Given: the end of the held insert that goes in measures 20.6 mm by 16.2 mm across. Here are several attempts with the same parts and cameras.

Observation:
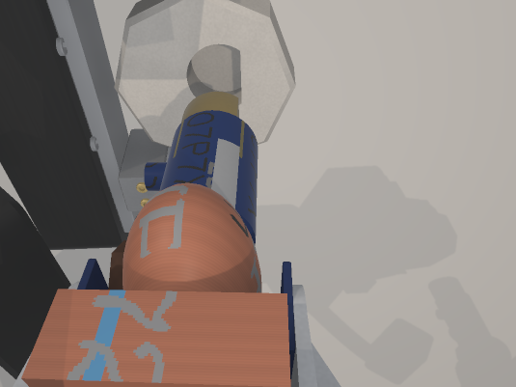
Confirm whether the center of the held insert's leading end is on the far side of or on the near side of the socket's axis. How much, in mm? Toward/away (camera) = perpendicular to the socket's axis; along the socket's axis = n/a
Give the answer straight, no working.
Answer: 1 mm to the far side
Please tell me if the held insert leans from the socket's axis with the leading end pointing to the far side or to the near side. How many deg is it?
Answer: 0°
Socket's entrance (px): x=220, y=78

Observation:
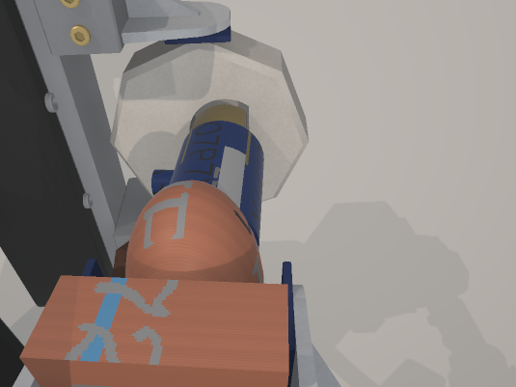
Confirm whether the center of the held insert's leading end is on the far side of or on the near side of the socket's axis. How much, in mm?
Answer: 0 mm
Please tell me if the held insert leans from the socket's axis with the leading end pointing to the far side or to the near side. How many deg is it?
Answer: 1° to the far side
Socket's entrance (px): x=226, y=134

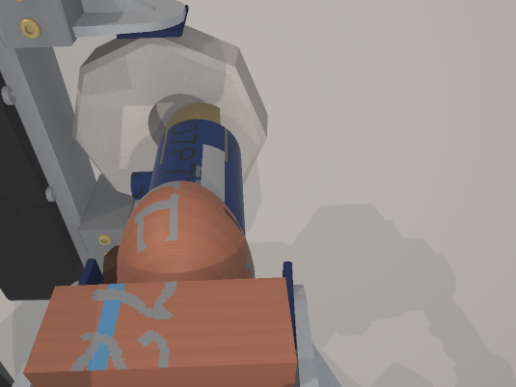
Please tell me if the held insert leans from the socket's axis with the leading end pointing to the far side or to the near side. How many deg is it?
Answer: 2° to the far side
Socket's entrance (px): x=185, y=128

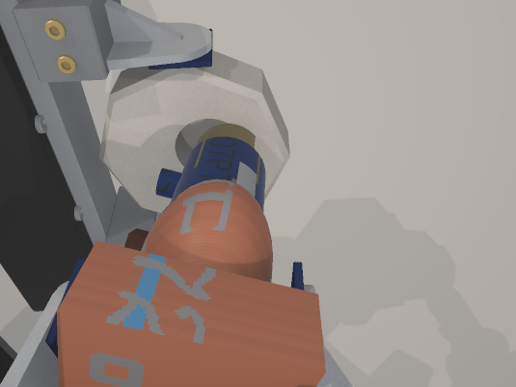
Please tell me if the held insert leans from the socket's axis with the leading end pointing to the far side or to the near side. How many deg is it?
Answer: 9° to the far side
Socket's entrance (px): x=211, y=150

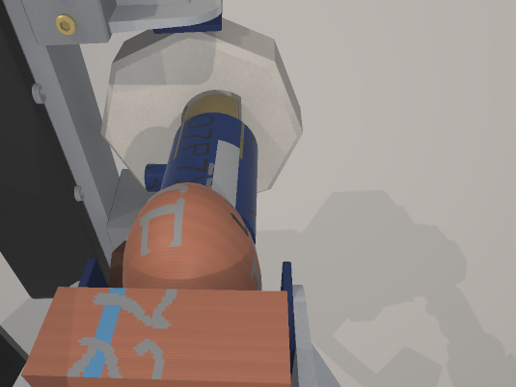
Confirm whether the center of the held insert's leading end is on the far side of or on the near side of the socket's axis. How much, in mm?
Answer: 0 mm
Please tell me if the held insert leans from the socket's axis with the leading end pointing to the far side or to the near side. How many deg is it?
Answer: 0°
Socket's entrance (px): x=219, y=125

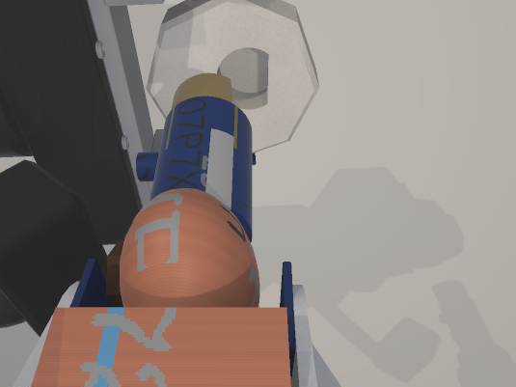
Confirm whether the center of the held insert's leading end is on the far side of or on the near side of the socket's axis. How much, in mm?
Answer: 7 mm to the near side
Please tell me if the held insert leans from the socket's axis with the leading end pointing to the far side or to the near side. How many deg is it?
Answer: 6° to the near side
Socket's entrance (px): x=248, y=80
